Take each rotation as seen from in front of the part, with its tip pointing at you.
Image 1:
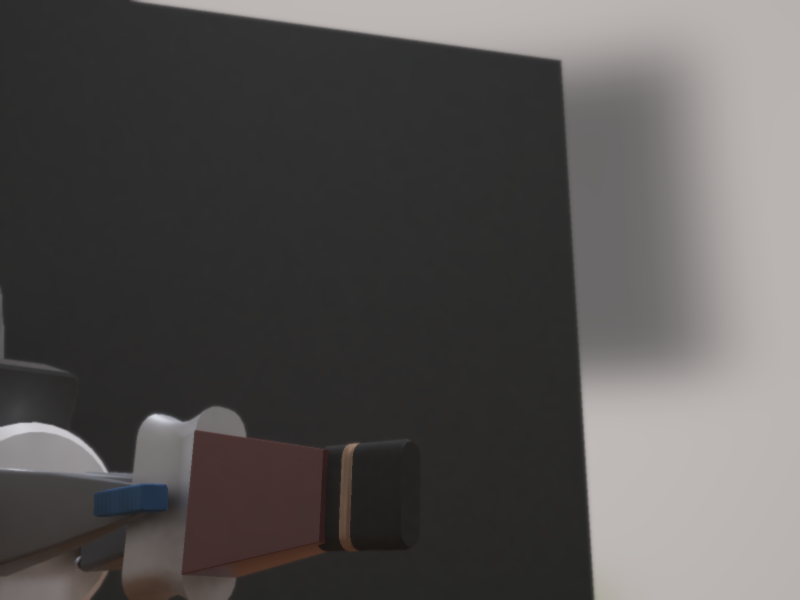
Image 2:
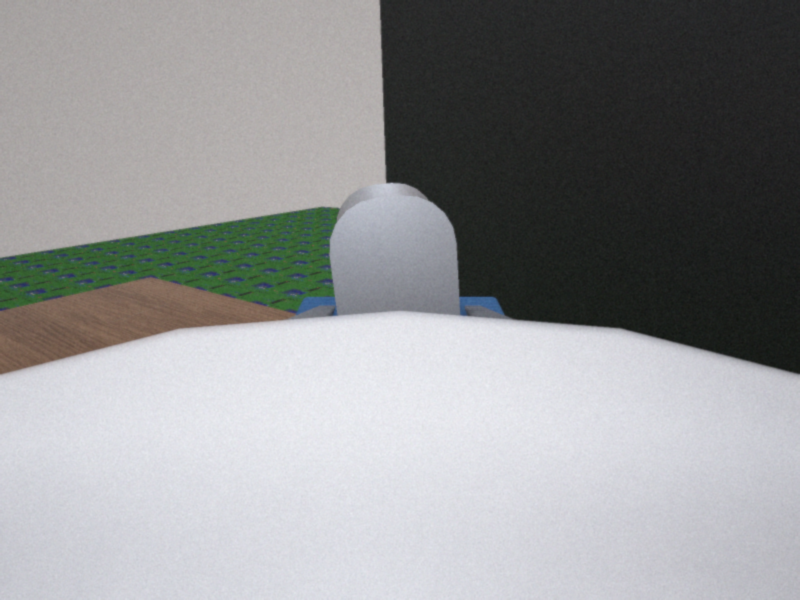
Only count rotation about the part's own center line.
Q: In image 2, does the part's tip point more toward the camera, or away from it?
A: Away
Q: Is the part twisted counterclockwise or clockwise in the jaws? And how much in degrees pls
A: Clockwise, 5°
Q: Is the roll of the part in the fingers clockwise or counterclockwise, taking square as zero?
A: Clockwise
